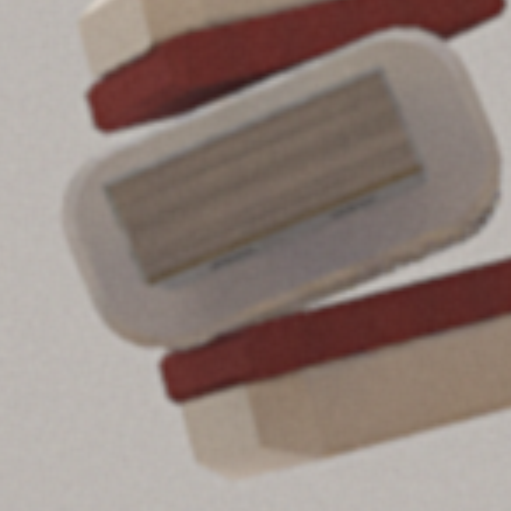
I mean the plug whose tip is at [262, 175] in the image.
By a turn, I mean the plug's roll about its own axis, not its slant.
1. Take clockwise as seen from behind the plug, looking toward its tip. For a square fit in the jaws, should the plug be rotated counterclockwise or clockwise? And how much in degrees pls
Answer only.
Counterclockwise, 7.7 deg
